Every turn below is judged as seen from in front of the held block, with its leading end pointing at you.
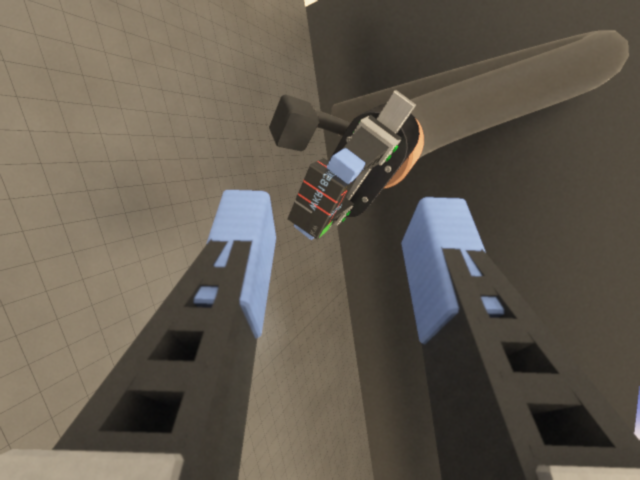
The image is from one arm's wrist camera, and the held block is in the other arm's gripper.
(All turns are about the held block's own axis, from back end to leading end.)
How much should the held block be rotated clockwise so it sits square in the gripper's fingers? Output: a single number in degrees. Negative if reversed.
6

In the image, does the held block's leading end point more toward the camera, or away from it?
Toward

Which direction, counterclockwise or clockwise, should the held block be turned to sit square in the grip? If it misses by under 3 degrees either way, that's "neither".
Clockwise
